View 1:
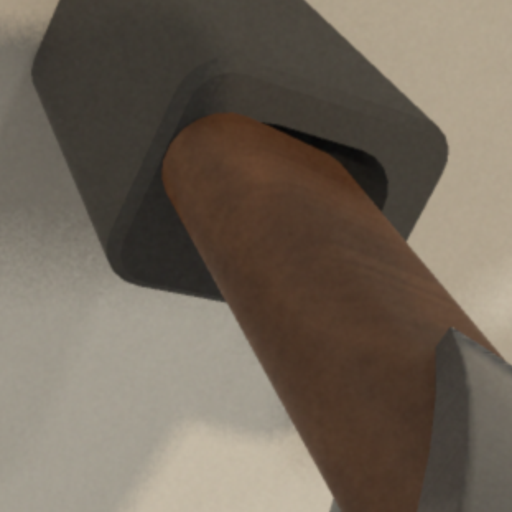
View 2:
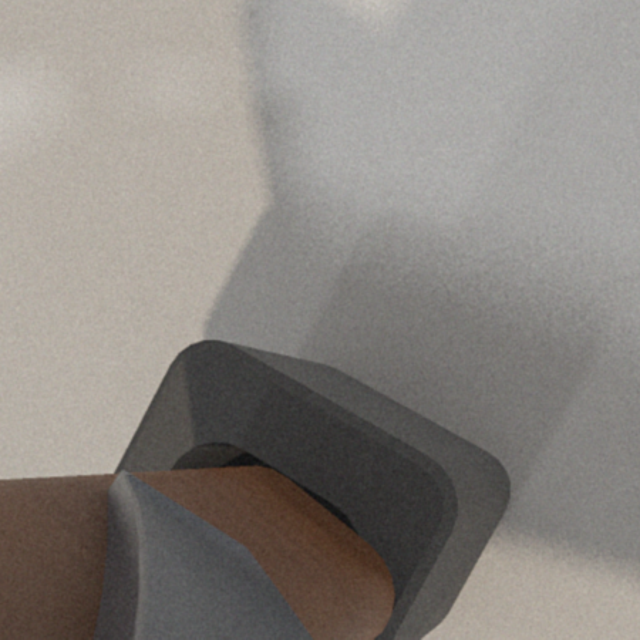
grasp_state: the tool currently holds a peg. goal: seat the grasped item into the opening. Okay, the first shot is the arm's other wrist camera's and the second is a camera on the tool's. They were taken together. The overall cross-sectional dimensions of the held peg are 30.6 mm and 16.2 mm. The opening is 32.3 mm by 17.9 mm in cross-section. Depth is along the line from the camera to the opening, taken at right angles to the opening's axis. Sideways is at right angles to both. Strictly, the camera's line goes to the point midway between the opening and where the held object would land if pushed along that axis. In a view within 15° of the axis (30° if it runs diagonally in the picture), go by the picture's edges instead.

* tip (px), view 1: [259, 182]
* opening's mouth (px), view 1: [295, 189]
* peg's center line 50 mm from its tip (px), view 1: [412, 401]
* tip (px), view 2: [295, 555]
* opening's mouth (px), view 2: [258, 529]
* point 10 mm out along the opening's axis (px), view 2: [236, 534]
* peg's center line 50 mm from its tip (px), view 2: [160, 596]
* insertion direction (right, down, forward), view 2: [0.44, 0.14, 0.89]
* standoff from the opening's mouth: 0.11 cm
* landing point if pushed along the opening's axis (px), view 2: [297, 555]
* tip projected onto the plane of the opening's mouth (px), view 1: [257, 178]
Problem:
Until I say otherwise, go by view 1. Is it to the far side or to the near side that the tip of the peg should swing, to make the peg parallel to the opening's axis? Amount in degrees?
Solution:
far side, 0.1 degrees
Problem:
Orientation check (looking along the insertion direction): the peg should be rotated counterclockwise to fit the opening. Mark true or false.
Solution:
True
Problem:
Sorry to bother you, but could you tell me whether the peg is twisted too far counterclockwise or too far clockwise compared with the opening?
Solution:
Clockwise
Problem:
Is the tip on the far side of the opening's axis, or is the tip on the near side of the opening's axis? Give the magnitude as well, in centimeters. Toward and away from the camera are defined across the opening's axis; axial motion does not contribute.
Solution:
near side, 0.56 cm
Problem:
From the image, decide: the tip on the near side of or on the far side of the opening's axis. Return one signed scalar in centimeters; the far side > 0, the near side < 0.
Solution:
-0.56
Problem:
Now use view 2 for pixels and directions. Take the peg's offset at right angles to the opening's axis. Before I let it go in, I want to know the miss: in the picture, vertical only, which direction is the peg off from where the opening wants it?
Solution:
Down
